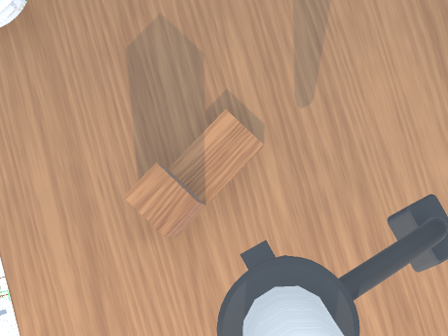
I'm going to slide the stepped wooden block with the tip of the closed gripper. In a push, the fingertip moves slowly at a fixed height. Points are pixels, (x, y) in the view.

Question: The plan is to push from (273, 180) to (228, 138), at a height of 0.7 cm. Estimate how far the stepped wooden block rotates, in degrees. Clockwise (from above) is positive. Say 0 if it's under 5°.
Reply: -23
